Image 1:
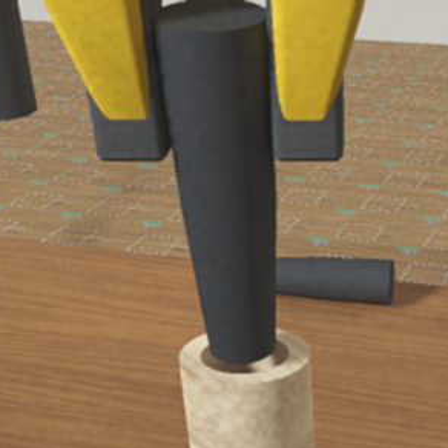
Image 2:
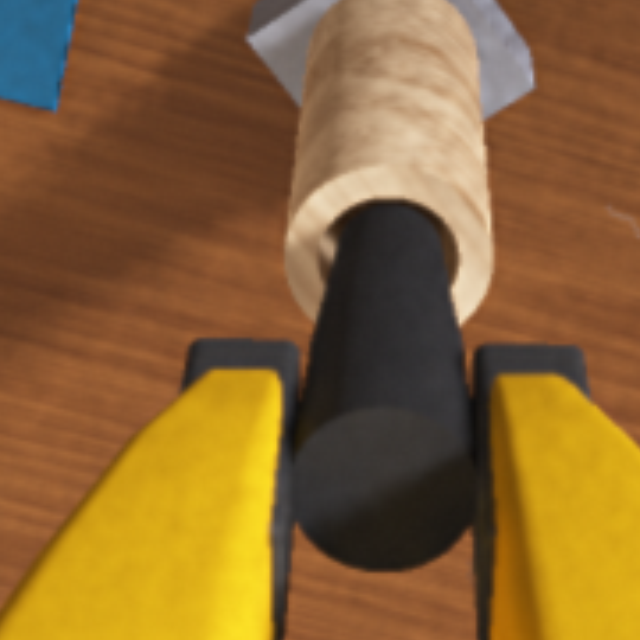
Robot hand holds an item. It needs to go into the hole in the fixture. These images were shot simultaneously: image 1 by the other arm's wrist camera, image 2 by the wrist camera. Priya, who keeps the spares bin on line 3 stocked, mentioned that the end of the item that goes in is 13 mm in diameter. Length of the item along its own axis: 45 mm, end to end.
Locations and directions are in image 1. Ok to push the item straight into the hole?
Not yet. Tilt the item's back end 6° away from the viewer, pivoting on its tip. Move the item 1.9 mm away from the viewer. Then push it straight in.

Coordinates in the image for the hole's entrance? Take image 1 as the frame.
[245, 353]

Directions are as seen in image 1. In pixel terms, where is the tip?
[242, 346]

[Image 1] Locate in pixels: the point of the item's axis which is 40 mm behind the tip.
[215, 61]

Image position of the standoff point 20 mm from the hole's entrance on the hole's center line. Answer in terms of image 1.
[234, 222]

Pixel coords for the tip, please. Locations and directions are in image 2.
[389, 253]

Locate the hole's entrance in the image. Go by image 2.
[388, 260]

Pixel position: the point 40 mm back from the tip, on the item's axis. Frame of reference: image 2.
[384, 457]

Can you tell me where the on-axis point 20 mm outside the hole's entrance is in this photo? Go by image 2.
[386, 372]

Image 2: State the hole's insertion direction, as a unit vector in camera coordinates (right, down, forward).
[0.01, -0.54, 0.84]

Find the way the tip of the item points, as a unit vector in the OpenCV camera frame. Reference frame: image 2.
[0.01, -0.45, 0.89]

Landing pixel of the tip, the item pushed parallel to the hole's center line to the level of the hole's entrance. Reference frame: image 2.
[389, 243]

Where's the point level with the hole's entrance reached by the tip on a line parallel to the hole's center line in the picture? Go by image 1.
[243, 359]
